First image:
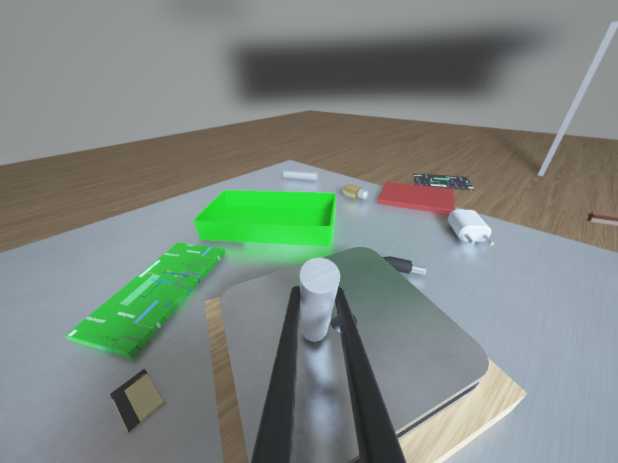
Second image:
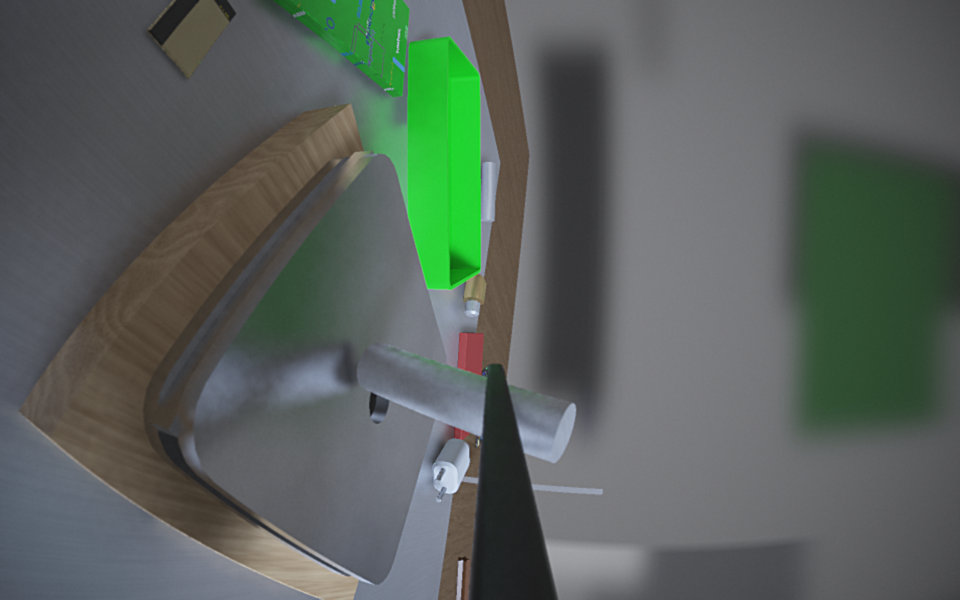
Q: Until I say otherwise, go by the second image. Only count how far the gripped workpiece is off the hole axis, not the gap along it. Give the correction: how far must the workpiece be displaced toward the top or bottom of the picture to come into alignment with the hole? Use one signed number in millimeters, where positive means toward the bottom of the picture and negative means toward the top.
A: +11 mm

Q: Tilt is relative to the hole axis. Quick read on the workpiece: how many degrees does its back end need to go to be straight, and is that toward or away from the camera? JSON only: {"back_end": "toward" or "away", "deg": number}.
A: {"back_end": "away", "deg": 13.8}

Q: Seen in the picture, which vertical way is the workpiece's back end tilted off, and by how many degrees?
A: Down, 12.3°

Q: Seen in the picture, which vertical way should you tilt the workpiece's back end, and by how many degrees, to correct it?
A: Up, 12.3°

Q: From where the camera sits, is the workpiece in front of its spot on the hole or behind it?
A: in front

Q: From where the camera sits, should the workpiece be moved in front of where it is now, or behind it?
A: behind
